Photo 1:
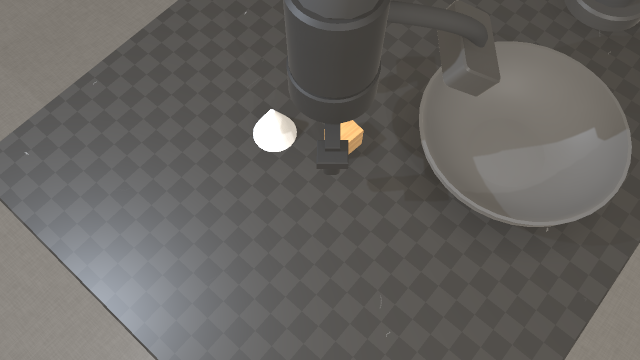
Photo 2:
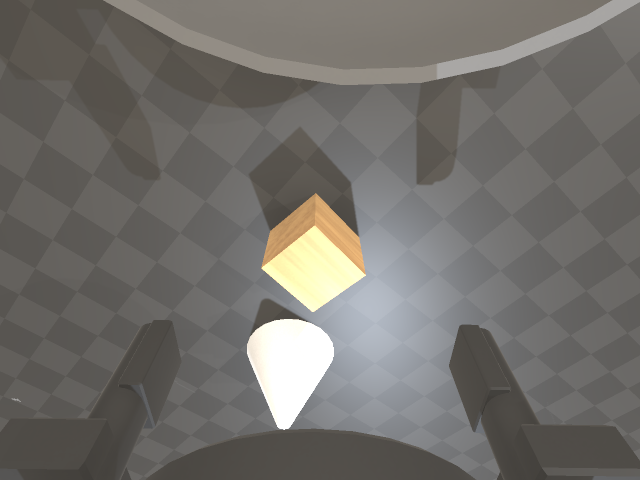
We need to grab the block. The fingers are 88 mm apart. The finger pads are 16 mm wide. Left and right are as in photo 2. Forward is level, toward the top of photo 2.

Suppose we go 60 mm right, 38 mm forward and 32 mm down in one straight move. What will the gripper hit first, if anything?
The block
